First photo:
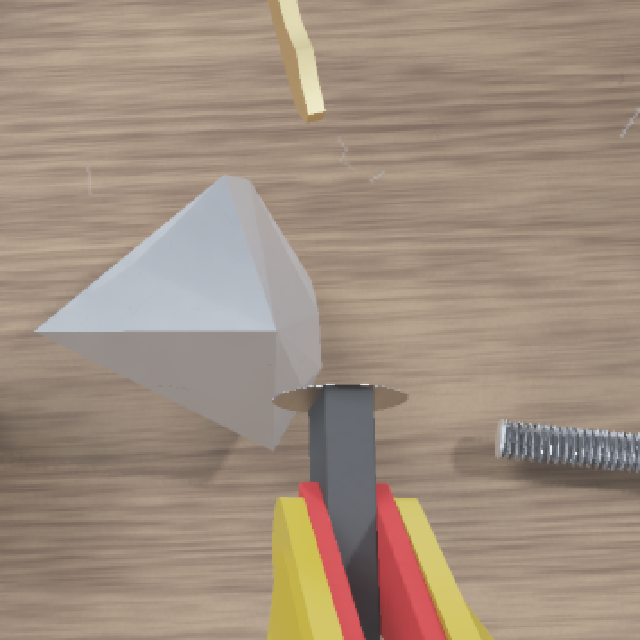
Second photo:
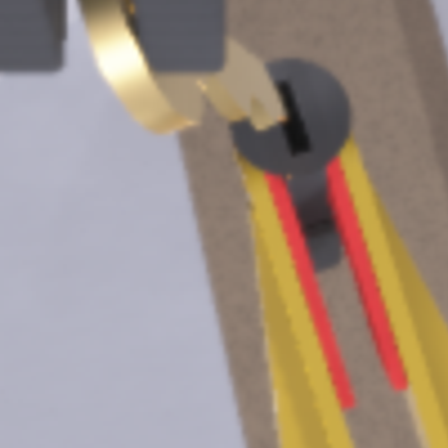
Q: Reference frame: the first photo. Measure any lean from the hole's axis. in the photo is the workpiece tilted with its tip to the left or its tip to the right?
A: right
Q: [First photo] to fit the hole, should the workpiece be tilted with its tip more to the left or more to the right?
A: left
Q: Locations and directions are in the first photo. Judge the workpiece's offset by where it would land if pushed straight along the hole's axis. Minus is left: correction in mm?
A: 1.8 mm
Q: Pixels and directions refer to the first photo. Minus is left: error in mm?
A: -1.8 mm
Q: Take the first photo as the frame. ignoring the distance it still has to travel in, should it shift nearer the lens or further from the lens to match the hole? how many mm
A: further from the lens, 6.6 mm
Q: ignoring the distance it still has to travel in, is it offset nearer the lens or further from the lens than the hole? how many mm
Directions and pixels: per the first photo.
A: nearer the lens, 6.6 mm
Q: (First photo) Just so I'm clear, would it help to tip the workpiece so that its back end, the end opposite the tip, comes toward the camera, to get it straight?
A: No
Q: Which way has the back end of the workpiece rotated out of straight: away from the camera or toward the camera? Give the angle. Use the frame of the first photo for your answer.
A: Toward the camera, 3°
